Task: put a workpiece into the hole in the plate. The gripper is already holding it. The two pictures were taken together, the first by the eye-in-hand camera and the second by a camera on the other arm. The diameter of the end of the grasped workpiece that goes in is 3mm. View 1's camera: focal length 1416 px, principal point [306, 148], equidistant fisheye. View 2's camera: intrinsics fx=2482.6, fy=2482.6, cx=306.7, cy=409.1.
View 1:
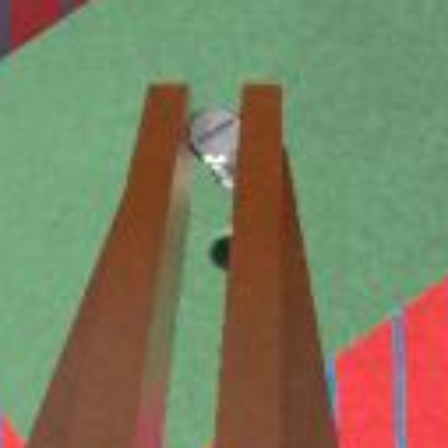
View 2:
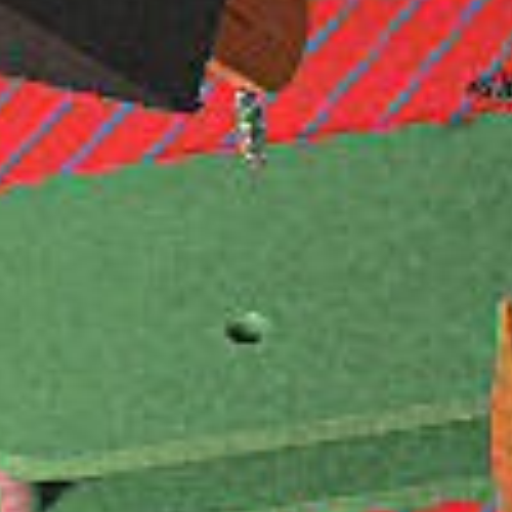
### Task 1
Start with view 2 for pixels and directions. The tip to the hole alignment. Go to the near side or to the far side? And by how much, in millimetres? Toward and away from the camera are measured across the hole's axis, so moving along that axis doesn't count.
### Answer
near side, 4.7 mm

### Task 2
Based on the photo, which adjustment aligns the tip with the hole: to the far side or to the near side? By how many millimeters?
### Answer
near side, 4.7 mm

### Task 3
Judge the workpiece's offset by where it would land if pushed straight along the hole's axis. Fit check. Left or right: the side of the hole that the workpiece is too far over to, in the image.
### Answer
Right

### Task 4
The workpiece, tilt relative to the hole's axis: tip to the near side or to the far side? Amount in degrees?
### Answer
near side, 1°
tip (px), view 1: [225, 174]
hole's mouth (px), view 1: [229, 249]
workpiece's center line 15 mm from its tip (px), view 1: [218, 143]
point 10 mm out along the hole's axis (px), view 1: [227, 237]
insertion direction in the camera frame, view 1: [-0.03, 0.21, 0.98]
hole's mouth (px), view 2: [248, 328]
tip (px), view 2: [253, 159]
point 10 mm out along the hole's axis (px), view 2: [240, 259]
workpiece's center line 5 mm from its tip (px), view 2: [249, 121]
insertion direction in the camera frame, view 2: [0.07, 0.76, 0.65]
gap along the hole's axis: 20.4 mm
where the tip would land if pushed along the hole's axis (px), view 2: [269, 301]
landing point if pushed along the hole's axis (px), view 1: [229, 206]

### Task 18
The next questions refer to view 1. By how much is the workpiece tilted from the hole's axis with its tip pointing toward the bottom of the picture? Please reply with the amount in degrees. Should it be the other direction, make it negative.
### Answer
1
